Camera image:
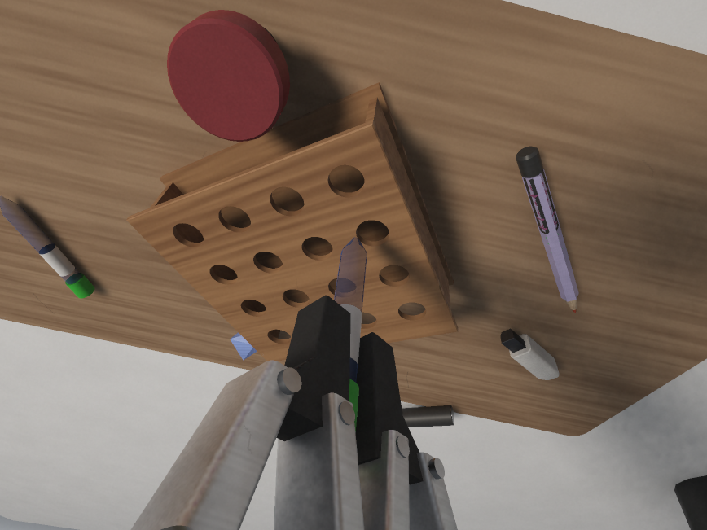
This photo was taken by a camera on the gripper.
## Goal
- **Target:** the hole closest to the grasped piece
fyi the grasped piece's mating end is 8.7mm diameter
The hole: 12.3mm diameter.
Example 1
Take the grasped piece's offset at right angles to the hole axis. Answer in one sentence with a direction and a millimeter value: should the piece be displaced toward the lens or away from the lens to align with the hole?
It should be displaced 4 mm away from the lens.
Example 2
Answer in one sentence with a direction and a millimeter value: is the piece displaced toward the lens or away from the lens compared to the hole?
It is displaced 4 mm toward the lens.
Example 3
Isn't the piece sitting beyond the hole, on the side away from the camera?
No
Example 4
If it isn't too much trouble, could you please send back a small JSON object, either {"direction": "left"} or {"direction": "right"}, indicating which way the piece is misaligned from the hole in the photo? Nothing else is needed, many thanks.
{"direction": "left"}
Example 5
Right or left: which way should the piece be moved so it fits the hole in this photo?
right
